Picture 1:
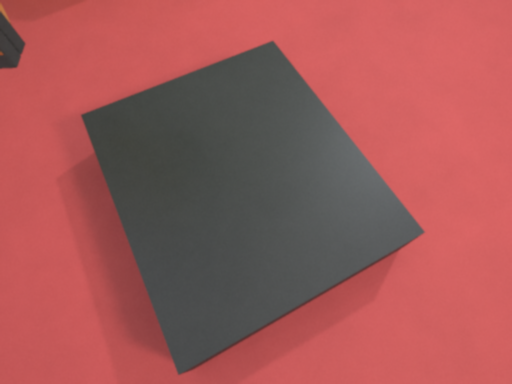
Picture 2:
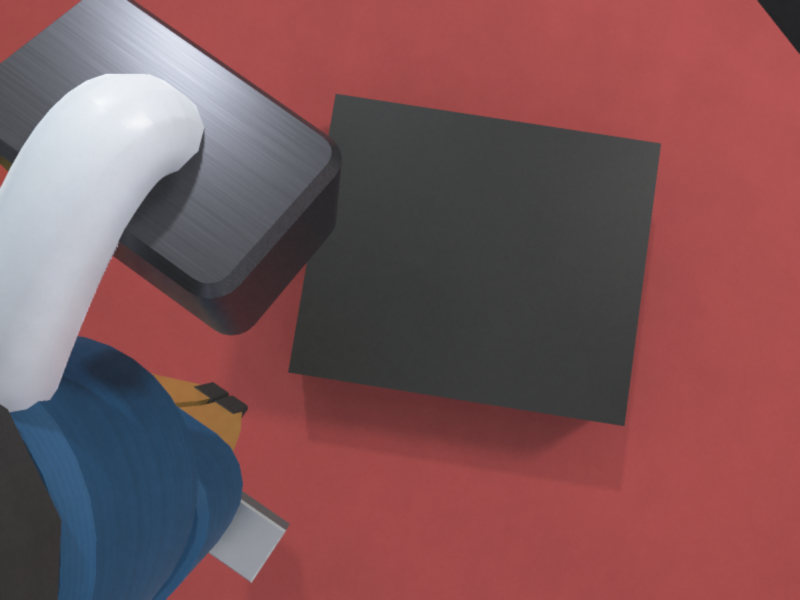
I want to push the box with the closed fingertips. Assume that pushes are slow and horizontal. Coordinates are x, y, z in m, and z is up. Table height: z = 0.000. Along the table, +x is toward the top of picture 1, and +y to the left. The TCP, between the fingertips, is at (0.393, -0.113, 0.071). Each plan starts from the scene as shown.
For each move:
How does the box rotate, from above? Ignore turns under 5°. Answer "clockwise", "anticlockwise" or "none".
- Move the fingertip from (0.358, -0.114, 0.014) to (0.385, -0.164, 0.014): clockwise
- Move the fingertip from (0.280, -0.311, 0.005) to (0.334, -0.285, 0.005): anticlockwise
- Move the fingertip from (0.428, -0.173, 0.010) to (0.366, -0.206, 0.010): anticlockwise
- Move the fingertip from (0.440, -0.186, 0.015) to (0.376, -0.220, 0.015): none
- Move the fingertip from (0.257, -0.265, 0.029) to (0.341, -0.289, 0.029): anticlockwise
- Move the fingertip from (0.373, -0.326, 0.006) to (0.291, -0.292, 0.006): clockwise
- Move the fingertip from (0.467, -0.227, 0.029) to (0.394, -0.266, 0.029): clockwise
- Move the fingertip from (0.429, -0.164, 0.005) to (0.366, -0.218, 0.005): none
